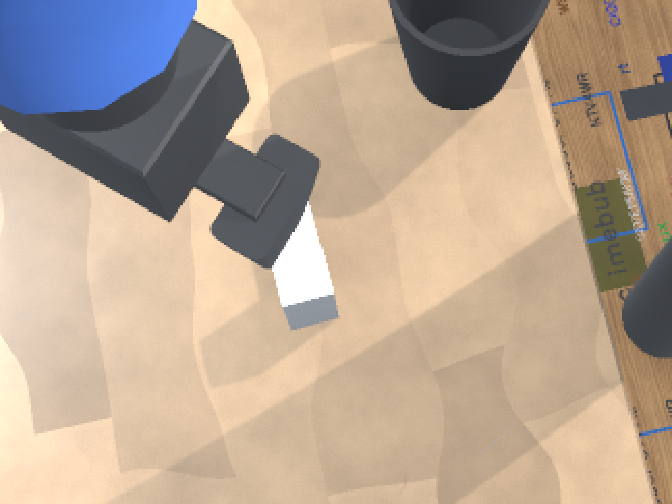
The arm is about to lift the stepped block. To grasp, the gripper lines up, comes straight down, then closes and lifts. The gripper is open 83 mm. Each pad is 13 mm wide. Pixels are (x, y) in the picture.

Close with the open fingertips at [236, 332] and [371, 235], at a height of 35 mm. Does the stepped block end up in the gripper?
Yes.
